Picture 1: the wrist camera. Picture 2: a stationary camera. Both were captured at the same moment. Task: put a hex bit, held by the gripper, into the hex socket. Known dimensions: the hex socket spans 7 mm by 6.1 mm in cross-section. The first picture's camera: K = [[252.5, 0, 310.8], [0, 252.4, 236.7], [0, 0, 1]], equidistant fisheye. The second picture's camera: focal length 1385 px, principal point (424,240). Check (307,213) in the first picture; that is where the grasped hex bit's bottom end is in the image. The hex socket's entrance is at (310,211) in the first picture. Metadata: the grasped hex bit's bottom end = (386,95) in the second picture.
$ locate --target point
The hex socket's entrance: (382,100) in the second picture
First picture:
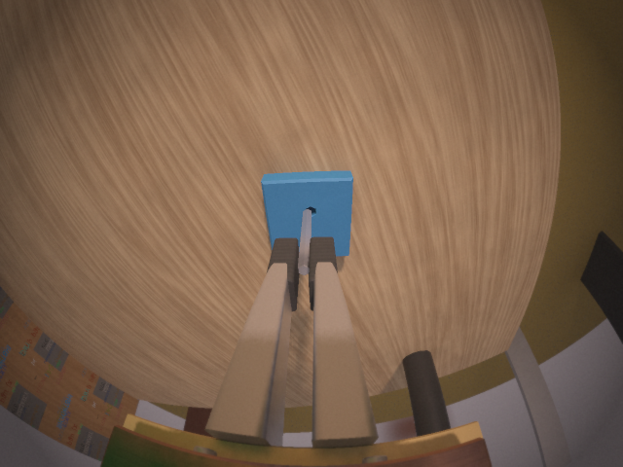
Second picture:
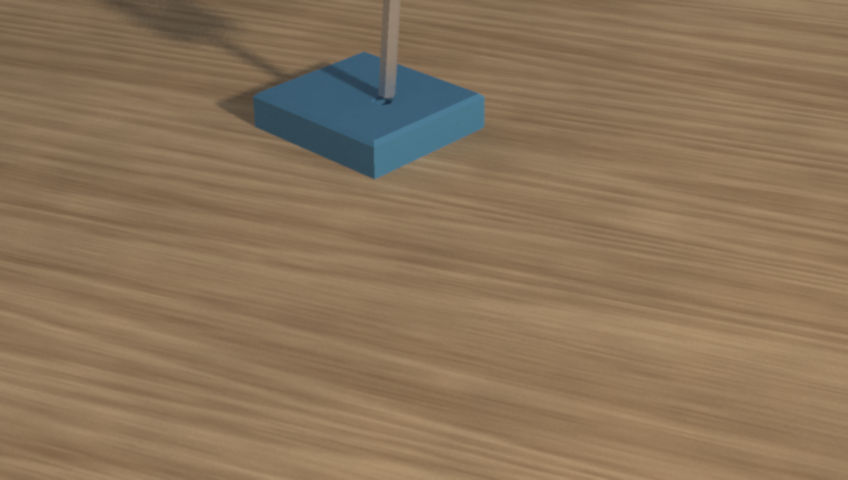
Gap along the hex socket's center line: 1.5 mm

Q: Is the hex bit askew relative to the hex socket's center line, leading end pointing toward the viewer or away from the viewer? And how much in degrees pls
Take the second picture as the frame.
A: 3° away
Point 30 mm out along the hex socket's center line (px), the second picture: (380,20)
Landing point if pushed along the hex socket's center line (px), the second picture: (386,99)

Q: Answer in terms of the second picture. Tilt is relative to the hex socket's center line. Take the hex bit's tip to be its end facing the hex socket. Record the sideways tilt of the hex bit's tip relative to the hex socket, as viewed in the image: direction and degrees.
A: Left, 4°

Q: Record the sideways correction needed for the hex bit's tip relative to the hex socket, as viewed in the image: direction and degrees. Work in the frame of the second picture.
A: Right, 4°
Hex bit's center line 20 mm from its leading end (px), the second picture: (389,43)
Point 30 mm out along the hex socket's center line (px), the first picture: (310,240)
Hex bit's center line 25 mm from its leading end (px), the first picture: (306,232)
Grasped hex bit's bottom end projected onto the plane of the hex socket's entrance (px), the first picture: (307,211)
